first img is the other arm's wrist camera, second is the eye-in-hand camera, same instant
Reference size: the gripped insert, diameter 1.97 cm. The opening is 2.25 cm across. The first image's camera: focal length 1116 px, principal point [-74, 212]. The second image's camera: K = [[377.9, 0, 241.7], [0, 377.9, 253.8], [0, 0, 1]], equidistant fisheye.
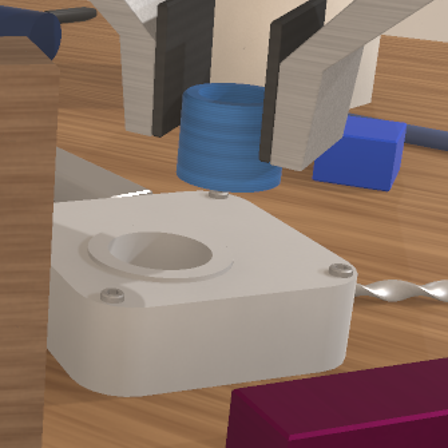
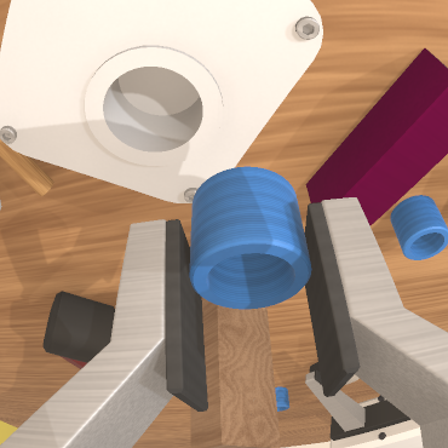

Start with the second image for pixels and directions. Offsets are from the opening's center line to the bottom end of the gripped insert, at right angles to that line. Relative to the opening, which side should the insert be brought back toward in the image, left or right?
Left
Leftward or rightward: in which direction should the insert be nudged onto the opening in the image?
Leftward
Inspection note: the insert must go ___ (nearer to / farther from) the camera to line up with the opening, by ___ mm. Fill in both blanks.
Nearer to, 6 mm
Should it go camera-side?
Yes.
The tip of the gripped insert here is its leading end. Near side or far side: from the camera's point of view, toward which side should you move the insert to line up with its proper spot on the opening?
Near side
